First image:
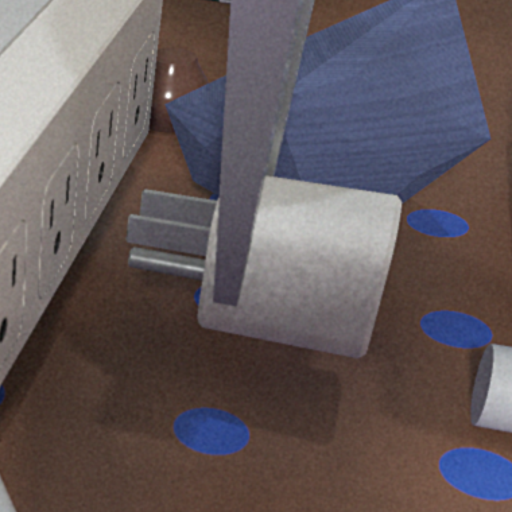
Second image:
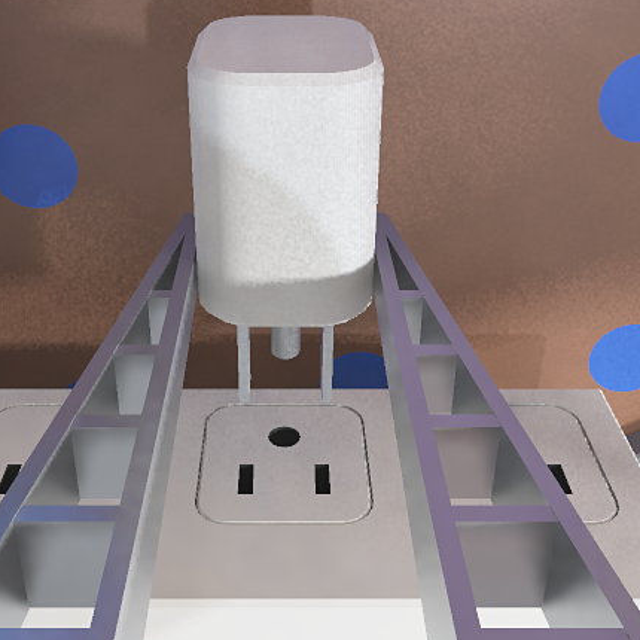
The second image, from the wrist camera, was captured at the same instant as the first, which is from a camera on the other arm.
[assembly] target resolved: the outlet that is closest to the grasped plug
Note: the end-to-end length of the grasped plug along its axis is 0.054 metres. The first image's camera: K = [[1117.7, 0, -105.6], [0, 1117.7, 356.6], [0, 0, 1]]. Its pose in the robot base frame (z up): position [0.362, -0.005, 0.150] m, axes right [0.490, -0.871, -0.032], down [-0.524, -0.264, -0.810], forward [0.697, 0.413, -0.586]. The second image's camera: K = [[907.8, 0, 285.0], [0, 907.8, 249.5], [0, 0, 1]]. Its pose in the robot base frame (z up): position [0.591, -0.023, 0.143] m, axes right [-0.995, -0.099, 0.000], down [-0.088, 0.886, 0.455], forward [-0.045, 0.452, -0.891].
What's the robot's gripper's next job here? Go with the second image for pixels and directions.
It's lined up and straight, so slide it straight in.
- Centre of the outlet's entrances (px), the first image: (58, 221)
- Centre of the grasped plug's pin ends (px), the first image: (132, 234)
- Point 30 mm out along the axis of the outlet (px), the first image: (186, 243)
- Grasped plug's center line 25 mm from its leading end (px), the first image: (243, 254)
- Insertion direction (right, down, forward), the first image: [-0.92, -0.21, 0.34]
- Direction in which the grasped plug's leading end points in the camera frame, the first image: [-0.92, -0.21, 0.34]
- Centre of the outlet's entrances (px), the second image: (284, 458)
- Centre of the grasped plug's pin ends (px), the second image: (285, 373)
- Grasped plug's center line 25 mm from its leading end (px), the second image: (285, 234)
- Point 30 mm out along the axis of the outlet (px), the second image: (284, 307)
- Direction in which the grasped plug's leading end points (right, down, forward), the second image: [0.00, 0.89, 0.45]
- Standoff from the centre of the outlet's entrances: 17.6 mm
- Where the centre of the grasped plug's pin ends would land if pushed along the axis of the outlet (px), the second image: (285, 458)
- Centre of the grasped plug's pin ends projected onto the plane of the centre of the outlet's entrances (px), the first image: (58, 221)
